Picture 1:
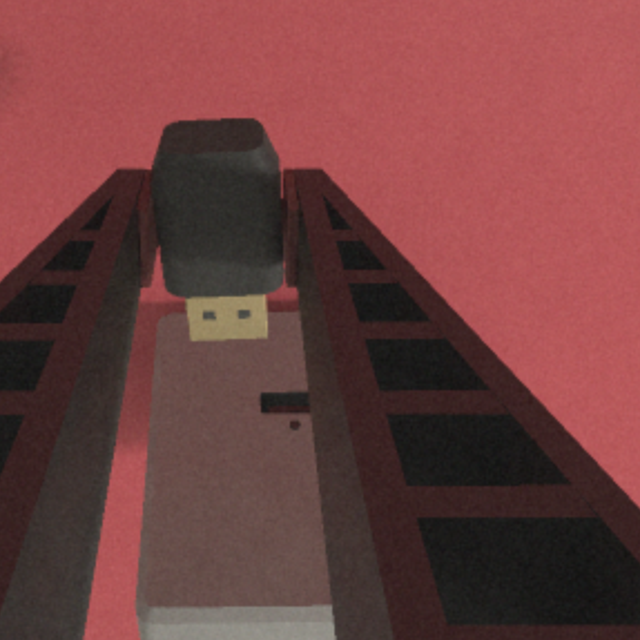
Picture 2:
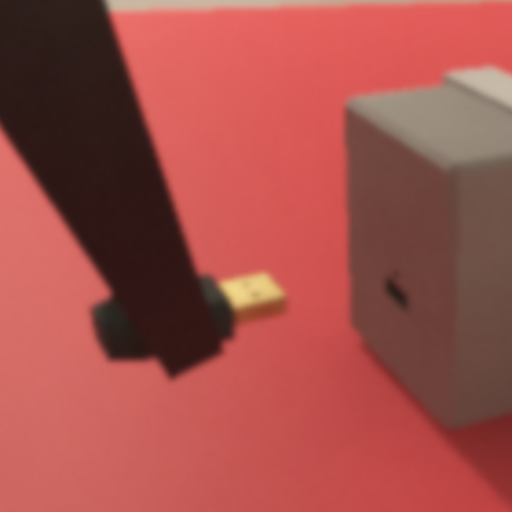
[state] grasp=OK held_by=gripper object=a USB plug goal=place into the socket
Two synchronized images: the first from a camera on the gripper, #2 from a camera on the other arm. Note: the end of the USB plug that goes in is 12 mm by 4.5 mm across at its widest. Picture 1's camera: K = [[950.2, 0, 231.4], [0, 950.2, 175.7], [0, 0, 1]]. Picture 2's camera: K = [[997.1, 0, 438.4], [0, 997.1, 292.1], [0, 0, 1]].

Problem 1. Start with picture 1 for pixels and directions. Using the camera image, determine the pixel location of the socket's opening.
[293, 402]
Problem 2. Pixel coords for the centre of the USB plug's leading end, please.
[228, 329]
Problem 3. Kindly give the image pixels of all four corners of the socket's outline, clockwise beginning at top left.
[259, 392], [325, 391], [327, 412], [260, 413]
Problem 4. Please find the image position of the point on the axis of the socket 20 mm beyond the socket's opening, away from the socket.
[295, 329]
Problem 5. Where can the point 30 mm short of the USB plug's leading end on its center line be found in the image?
[216, 179]
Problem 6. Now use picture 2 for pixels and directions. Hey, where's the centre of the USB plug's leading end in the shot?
[276, 293]
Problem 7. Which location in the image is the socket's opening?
[396, 293]
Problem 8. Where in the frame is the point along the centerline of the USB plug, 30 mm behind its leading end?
[136, 325]
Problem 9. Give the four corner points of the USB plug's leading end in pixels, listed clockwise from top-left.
[265, 273], [286, 295], [287, 314], [266, 291]
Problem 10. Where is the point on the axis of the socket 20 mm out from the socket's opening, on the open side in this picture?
[319, 310]
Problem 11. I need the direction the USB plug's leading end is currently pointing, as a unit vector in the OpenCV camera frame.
[0.87, -0.21, 0.45]
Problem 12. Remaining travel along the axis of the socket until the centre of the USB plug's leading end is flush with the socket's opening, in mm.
34.0 mm
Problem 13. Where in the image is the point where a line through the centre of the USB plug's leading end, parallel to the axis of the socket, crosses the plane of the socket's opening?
[417, 264]
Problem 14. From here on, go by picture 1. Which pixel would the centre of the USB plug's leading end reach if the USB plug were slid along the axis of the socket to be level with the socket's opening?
[232, 460]
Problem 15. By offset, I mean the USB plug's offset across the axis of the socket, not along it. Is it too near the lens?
Yes
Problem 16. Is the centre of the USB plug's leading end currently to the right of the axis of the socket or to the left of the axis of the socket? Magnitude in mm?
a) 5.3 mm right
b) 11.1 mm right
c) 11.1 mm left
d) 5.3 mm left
c
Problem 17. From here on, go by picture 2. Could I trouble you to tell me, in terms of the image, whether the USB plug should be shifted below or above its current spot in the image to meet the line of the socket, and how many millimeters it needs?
Below, 5.7 mm
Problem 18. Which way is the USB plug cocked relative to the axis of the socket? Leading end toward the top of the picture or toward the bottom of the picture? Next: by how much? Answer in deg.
Up, 1.1°
